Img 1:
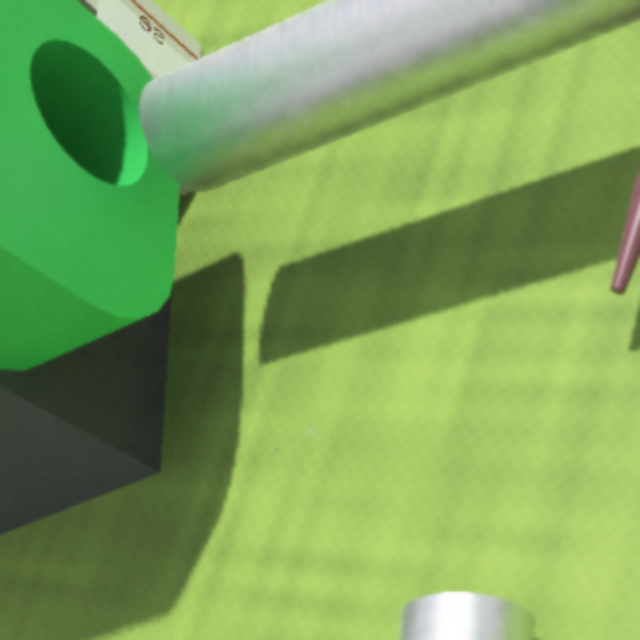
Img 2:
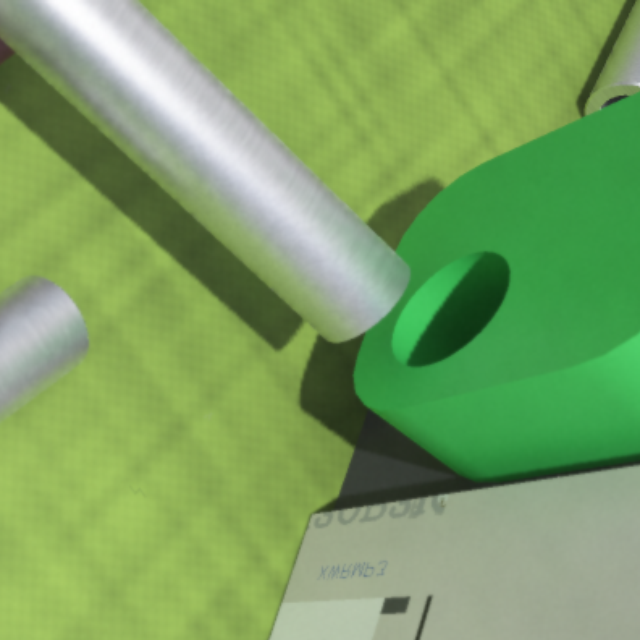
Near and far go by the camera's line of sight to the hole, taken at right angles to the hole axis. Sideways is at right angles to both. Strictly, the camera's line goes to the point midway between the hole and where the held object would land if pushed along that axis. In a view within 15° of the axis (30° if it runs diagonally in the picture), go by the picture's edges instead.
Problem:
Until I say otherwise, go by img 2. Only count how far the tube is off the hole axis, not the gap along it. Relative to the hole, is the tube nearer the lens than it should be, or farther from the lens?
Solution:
Farther
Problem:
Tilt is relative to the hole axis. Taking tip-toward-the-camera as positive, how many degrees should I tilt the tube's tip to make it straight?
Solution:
-3 degrees
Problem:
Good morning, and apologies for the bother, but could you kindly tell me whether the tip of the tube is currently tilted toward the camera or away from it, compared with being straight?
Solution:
Toward
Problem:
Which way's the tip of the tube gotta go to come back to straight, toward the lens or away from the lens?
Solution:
Away
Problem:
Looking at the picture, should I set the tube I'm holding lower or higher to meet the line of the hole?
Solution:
higher
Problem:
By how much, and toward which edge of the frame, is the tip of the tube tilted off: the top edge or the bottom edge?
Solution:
5° toward the bottom edge
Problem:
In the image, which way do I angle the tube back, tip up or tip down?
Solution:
Tip up
